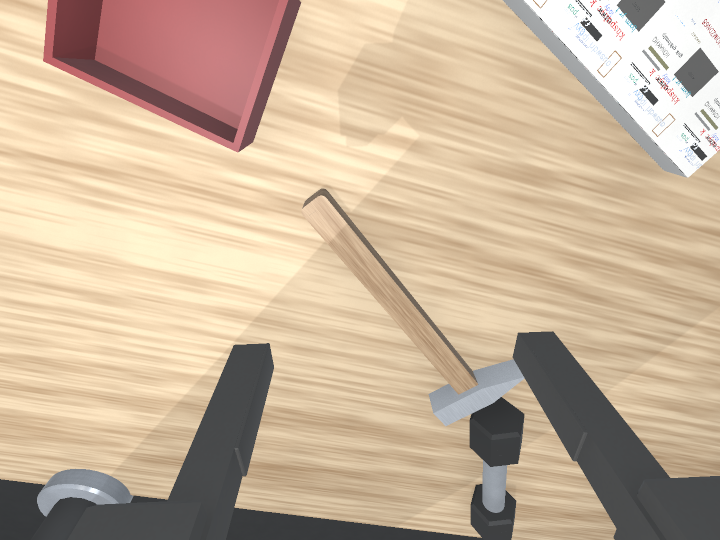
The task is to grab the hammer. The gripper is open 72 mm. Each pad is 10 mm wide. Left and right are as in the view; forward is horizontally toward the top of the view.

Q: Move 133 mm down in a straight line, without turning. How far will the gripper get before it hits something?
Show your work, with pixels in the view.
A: Path of the gripper's tip: [393, 350] to [370, 206]
Height above the table: 175 mm to 41 mm
Nothing is in the way.
Answer: All the way
